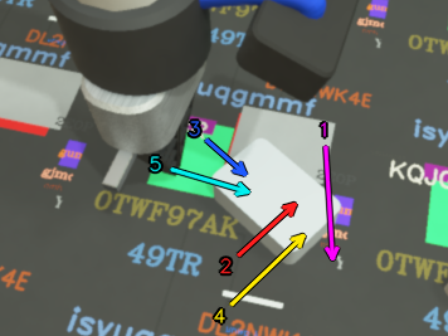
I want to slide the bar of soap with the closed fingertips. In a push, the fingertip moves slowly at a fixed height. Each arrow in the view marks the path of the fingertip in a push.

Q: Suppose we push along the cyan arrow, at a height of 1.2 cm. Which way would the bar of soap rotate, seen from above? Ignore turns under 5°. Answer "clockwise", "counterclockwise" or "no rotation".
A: no rotation
